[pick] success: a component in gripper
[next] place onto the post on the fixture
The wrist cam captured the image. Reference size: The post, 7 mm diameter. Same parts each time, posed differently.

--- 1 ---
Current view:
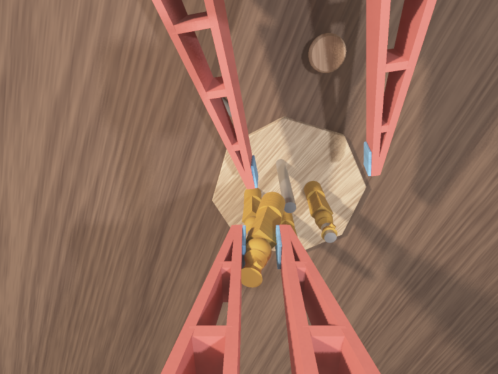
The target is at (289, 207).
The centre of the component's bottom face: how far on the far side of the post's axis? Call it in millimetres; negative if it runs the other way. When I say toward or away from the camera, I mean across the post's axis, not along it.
-7
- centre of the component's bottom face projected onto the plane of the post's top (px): (272, 198)

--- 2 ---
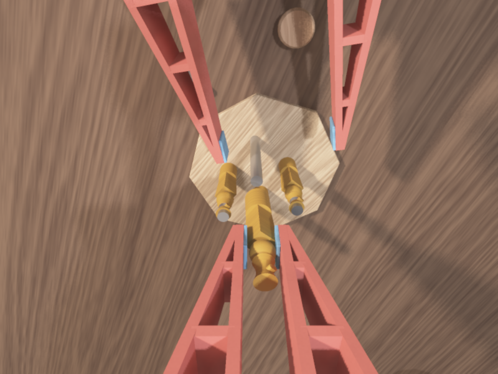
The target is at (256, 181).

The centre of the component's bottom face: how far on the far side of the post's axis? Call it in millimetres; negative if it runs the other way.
2

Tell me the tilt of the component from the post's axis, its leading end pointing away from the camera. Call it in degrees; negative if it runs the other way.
-0.9
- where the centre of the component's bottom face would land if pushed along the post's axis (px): (256, 184)

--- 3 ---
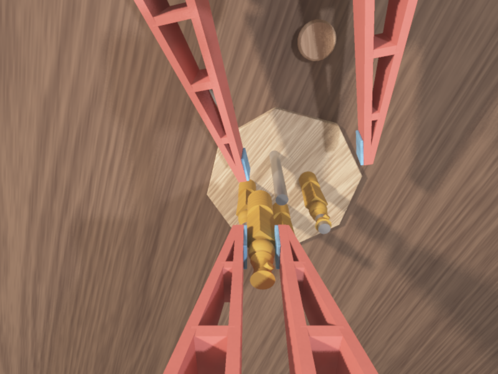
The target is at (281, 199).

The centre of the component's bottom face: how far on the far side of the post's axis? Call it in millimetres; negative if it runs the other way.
-3

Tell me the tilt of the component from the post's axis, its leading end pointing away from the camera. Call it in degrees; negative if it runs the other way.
0.1
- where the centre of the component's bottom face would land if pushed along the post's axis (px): (259, 197)

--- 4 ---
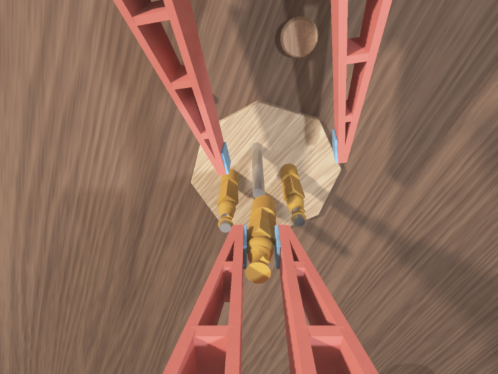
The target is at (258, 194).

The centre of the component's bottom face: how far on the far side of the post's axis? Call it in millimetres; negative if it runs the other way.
0

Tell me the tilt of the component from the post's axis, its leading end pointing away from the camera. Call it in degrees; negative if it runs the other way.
10.5
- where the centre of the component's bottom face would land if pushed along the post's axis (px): (263, 194)

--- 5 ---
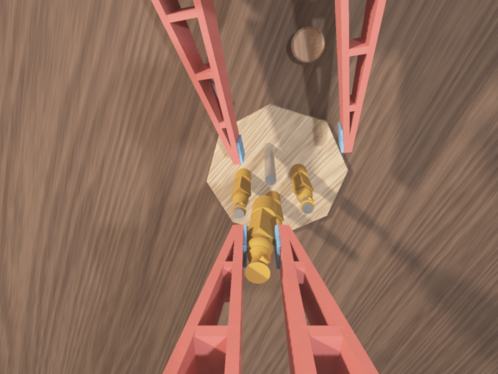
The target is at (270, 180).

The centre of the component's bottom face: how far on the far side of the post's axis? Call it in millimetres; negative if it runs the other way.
2

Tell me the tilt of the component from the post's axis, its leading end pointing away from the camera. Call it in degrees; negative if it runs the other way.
4.1
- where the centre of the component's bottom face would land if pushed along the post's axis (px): (264, 182)

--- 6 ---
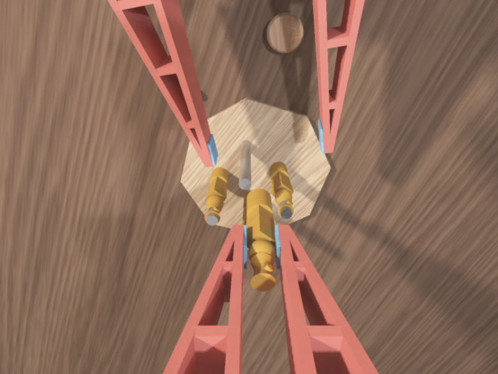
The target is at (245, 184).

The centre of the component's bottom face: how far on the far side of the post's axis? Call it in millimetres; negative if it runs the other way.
2

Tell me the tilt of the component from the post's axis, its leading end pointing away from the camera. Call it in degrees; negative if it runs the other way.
-2.2
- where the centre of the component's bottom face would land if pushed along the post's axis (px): (258, 186)

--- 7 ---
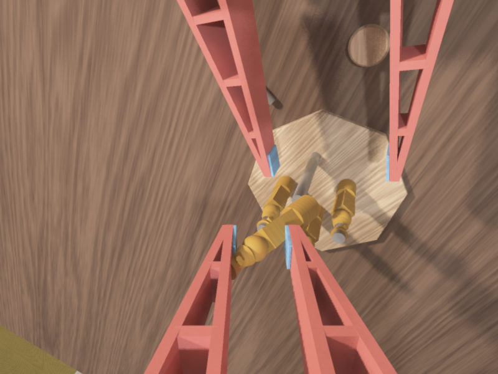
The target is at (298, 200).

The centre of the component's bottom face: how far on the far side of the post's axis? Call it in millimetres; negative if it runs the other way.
-6

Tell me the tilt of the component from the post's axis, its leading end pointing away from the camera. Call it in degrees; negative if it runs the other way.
-6.5
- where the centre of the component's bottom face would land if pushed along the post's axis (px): (312, 195)

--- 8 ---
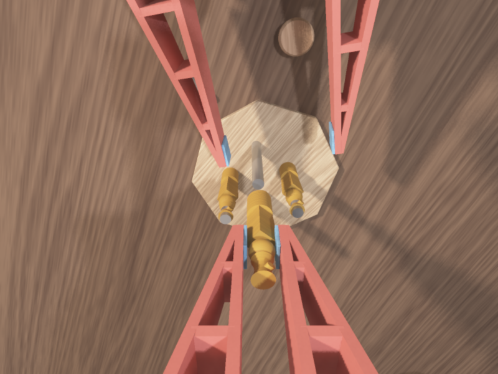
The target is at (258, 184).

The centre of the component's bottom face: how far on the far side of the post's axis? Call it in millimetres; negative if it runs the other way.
0

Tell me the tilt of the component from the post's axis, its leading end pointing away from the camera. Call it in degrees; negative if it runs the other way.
0.0
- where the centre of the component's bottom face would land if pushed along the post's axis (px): (258, 184)
